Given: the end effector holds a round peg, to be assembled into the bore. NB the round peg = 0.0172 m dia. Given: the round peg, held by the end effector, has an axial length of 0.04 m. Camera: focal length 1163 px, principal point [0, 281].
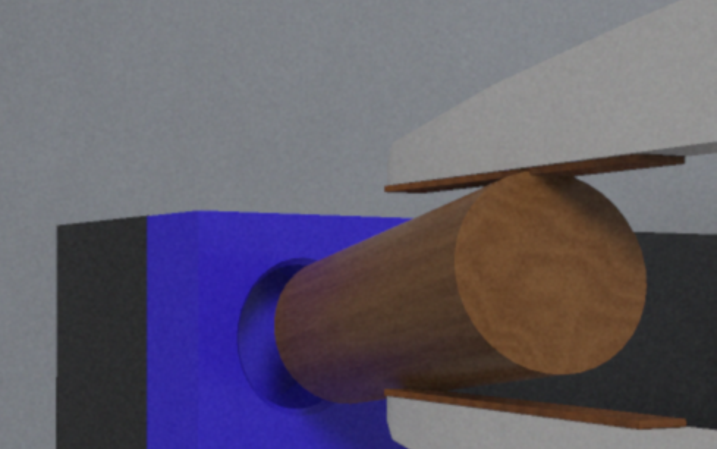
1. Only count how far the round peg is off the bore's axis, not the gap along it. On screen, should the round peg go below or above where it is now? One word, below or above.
below
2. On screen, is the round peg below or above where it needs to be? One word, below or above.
above
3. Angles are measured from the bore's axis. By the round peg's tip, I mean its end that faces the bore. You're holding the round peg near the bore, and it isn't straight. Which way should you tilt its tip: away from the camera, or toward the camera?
toward
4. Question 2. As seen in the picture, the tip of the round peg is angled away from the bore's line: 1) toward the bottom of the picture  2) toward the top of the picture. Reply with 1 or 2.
1
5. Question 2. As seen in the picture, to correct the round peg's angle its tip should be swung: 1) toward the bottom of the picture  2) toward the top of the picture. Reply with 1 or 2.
2
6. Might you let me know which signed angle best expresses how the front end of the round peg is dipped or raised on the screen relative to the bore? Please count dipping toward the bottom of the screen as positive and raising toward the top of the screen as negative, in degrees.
+8°
